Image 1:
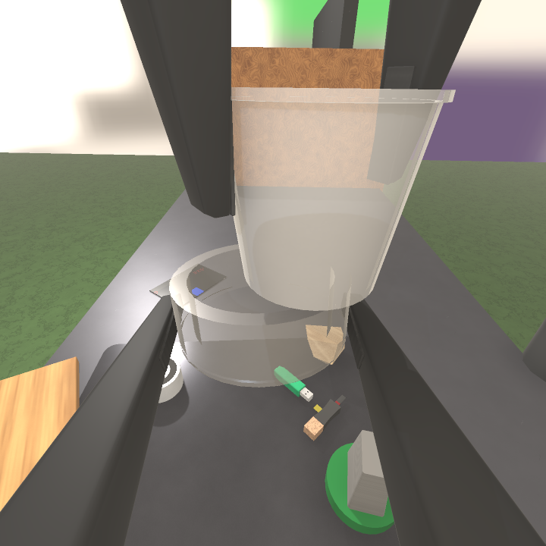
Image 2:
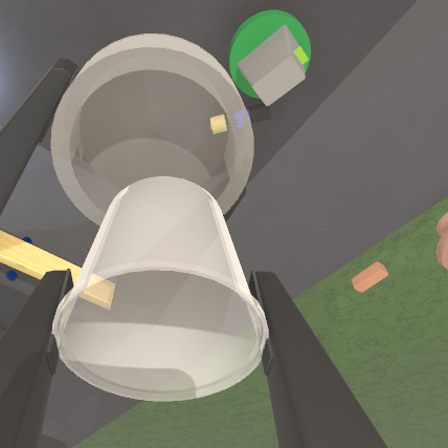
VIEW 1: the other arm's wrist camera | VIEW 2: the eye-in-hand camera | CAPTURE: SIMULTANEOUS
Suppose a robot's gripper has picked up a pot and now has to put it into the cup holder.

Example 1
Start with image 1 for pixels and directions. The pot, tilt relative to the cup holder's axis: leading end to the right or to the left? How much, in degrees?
2° left
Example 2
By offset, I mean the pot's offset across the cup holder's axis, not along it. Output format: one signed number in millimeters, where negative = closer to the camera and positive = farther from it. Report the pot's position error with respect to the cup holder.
-15.1
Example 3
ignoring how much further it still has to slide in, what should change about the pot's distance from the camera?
make it farther
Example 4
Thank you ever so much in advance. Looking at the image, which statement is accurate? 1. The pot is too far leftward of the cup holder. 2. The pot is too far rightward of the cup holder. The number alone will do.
2
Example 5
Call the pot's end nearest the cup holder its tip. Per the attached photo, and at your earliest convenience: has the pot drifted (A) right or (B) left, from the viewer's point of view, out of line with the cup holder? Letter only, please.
A
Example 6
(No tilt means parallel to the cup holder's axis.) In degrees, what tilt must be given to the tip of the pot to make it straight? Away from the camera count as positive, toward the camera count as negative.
-5°
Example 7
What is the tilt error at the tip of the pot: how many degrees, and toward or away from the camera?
5° away from the camera
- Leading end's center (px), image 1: [308, 270]
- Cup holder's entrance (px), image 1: [261, 272]
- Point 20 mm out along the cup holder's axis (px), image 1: [258, 220]
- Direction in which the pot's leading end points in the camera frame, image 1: [-0.01, 0.86, 0.52]
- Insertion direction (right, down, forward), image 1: [0.03, 0.90, 0.44]
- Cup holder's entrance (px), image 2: [153, 158]
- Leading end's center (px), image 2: [164, 227]
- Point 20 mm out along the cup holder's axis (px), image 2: [151, 186]
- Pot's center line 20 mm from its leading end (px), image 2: [163, 267]
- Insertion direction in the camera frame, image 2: [-0.01, -0.59, 0.81]
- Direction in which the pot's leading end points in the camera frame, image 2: [0.01, -0.66, 0.75]
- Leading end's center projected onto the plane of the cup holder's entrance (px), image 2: [164, 215]
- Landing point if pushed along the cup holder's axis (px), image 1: [307, 292]
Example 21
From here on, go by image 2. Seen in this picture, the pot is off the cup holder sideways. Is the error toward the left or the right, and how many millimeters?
Toward the right, 4.6 mm
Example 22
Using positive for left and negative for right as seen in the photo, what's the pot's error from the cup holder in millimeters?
-4.6 mm
